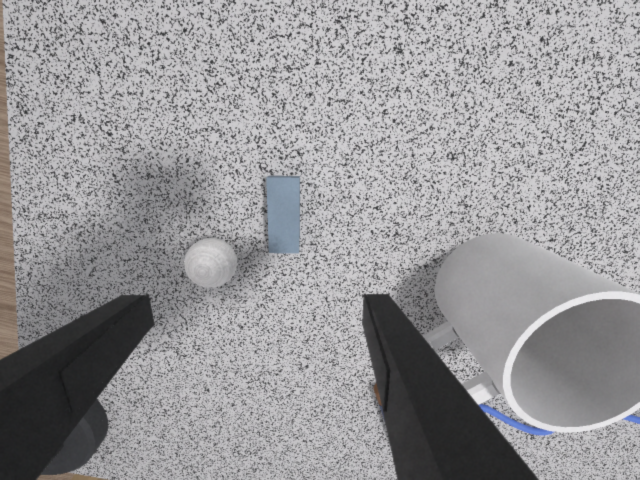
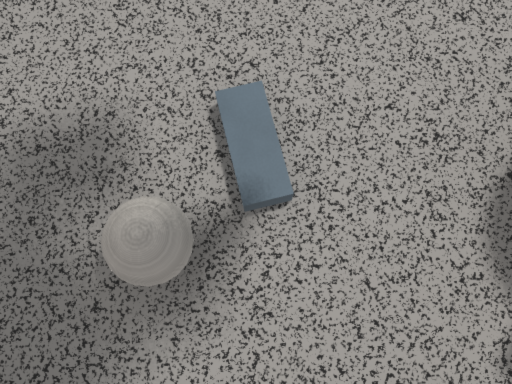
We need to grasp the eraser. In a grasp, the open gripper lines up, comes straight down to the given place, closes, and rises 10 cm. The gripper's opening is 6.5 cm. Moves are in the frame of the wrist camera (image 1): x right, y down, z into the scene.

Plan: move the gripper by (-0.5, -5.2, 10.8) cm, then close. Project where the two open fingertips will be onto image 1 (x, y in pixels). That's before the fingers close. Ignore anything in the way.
(234, 194) and (332, 194)

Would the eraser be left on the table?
No.

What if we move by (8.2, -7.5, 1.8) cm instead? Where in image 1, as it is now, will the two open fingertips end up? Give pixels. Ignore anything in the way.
(401, 95) and (577, 94)

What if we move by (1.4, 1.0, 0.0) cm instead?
(197, 340) and (407, 339)
